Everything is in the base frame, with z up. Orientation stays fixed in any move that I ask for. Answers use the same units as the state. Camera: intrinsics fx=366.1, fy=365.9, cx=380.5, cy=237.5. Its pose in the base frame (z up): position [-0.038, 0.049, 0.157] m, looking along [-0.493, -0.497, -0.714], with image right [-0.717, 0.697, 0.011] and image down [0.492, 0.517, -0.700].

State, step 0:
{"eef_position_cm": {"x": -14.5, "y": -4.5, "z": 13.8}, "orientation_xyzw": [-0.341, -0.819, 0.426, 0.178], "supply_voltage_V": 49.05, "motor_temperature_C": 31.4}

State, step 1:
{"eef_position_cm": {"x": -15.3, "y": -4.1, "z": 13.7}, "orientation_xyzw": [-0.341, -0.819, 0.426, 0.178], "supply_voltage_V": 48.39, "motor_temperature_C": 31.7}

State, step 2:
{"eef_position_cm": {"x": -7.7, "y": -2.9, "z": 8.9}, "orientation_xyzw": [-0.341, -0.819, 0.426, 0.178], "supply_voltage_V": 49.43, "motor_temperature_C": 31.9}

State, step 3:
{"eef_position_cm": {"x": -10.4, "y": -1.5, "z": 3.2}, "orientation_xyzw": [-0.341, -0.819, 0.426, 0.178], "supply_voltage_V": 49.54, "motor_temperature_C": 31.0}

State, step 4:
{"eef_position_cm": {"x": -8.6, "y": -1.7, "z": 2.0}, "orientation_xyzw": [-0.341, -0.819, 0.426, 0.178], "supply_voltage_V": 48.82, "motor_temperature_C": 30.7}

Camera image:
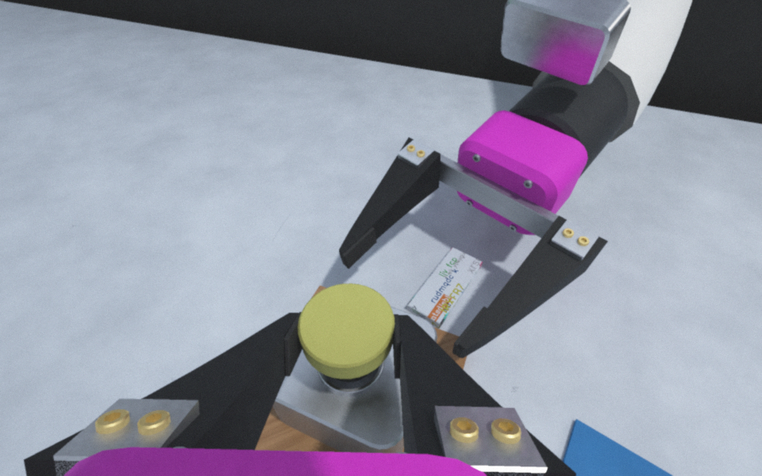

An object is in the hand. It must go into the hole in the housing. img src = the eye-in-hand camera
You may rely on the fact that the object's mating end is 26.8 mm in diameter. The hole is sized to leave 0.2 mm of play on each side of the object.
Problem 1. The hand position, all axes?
{"x": -8.6, "y": -1.7, "z": 2.0}

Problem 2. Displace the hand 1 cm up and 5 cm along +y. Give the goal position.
{"x": -8.6, "y": 3.3, "z": 3.0}

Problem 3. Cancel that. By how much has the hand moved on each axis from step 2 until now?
{"x": -0.9, "y": 1.2, "z": -6.9}
